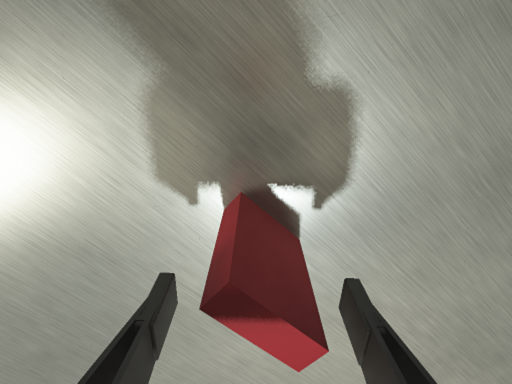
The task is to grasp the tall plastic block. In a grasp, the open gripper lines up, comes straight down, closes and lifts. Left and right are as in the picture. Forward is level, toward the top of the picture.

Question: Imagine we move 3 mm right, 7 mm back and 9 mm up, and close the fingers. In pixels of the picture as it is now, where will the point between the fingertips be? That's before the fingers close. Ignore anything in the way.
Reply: (266, 319)

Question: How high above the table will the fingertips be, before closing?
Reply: 79 mm

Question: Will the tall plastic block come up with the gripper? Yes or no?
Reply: Yes

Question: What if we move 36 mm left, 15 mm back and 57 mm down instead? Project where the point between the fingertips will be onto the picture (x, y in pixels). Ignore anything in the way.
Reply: (204, 246)

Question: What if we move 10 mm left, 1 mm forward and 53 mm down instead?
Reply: (242, 229)

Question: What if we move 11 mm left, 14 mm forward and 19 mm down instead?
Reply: (236, 240)

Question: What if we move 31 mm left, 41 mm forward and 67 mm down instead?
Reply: (208, 161)

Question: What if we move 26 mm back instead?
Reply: (258, 332)

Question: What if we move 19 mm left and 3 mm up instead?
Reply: (216, 295)

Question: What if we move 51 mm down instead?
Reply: (258, 231)
